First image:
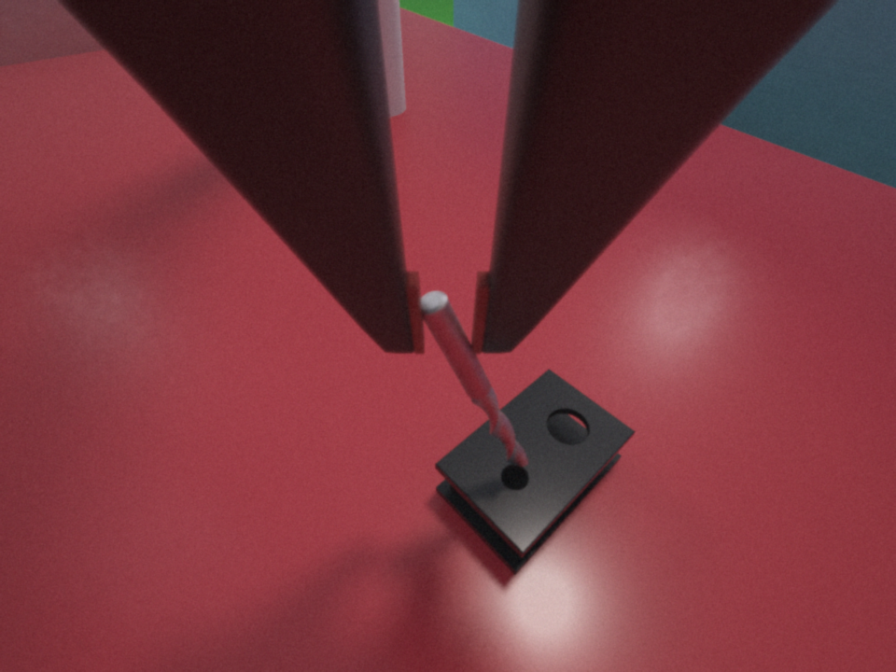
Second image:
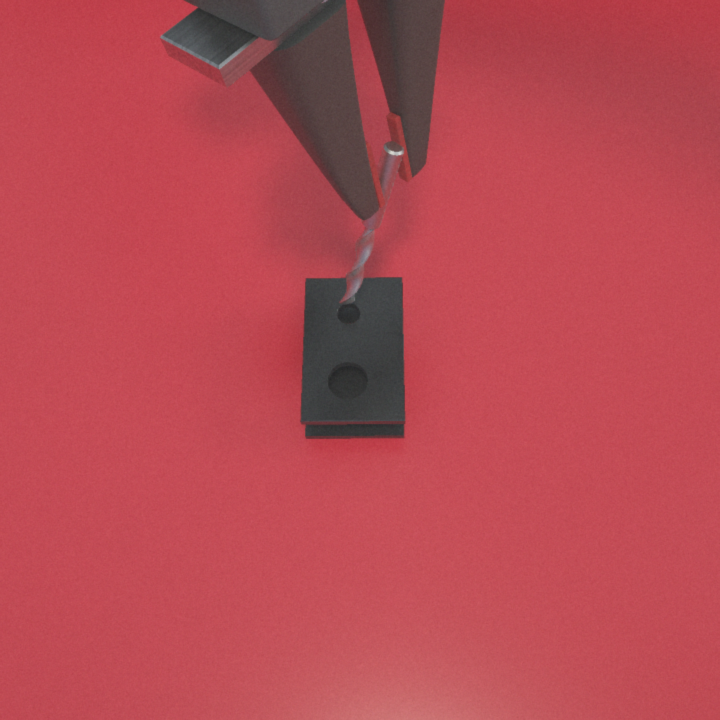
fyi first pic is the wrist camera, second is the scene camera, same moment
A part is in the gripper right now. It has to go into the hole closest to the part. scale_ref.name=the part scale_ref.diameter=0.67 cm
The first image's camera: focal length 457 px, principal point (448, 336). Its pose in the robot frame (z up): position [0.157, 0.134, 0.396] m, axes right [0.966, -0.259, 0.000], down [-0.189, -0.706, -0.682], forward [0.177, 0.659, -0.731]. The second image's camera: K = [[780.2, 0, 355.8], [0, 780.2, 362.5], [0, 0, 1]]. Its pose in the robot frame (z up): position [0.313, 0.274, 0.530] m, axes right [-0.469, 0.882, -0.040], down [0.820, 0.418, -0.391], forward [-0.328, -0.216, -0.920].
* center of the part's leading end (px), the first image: (518, 461)
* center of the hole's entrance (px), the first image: (514, 476)
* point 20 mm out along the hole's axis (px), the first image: (522, 446)
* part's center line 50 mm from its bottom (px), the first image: (466, 367)
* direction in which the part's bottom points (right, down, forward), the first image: [0.35, 0.65, 0.68]
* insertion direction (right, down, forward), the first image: [0.00, 0.68, 0.73]
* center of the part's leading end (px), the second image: (347, 300)
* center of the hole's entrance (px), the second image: (348, 313)
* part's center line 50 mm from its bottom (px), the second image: (377, 202)
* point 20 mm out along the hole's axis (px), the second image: (345, 289)
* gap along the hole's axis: 10 mm
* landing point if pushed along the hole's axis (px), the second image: (348, 313)
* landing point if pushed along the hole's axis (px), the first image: (514, 476)
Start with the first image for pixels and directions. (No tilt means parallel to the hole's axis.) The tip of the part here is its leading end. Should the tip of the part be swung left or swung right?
It should be swung left.
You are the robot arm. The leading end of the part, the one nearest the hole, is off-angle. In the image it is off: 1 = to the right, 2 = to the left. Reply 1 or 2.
1
